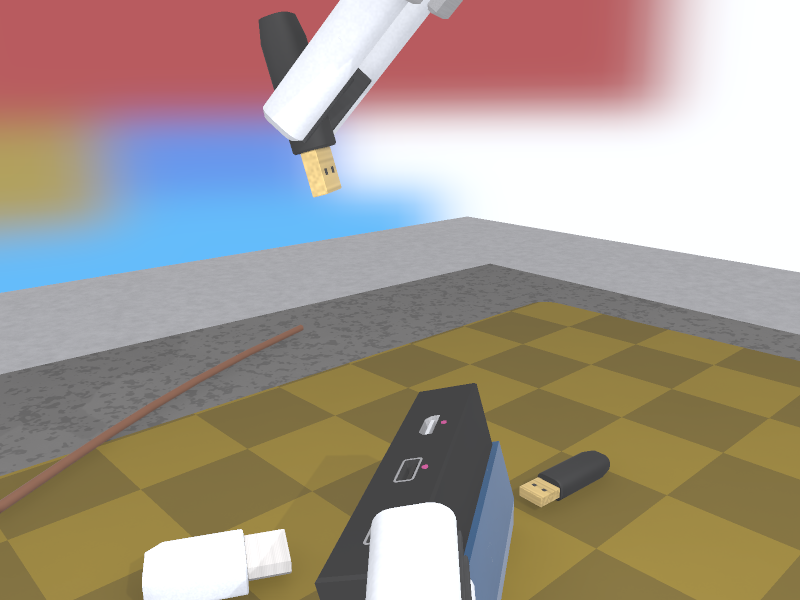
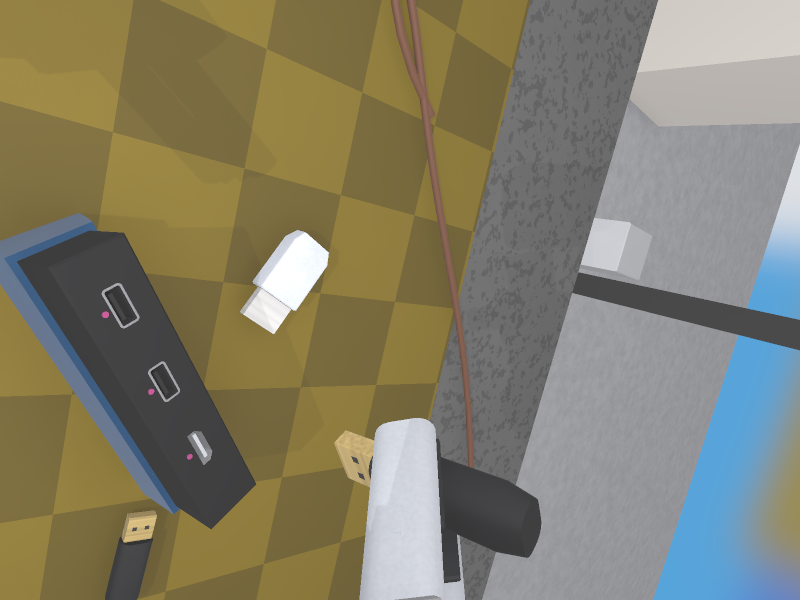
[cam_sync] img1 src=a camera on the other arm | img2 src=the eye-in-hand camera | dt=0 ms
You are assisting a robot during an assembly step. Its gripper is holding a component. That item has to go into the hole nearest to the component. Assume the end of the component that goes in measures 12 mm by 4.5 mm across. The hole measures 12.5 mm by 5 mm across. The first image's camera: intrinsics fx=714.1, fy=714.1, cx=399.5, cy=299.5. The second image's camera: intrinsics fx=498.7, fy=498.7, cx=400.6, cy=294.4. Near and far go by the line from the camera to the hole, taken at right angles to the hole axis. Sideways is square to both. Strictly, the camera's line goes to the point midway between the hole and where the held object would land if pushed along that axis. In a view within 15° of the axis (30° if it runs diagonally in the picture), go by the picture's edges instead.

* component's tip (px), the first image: [327, 192]
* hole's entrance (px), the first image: [408, 469]
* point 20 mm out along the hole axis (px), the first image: [390, 408]
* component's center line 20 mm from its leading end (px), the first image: [306, 120]
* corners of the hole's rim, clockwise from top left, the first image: [405, 460], [420, 458], [411, 479], [395, 481]
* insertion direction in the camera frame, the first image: [0.26, 0.94, 0.21]
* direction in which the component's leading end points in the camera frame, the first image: [0.26, 0.94, 0.21]
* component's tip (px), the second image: [346, 454]
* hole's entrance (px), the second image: [164, 381]
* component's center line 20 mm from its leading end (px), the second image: [413, 480]
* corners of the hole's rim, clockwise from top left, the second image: [149, 371], [162, 362], [178, 391], [166, 400]
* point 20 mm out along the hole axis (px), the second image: [196, 394]
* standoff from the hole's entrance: 85 mm
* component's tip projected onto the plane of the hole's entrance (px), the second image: [164, 381]
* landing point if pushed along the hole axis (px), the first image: [408, 469]
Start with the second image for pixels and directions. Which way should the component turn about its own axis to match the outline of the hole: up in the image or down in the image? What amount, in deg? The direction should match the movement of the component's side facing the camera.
0°
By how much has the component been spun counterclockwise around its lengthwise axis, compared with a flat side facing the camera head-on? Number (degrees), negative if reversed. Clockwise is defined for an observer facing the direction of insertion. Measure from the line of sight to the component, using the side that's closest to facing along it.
-32
